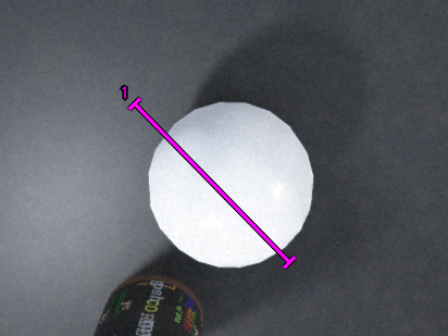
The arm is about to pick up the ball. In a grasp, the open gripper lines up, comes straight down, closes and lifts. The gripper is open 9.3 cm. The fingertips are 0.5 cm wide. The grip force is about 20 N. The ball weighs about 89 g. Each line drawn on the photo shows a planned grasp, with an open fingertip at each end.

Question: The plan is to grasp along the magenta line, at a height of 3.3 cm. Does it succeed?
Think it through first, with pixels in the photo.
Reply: Open fingertips: [134, 103] and [289, 262]
Way in: clear.
The fingers overlap it by 3.2 cm from their tips.
Width at the pads: 6.5 cm
Once gripped, the pads press on it about 10° from head-on.
Weight: about 89 g
Center of mass: [231, 185], 0.6 cm horizontally from the middle of where it's gripped
The pads can hold that.
Answer: Yes
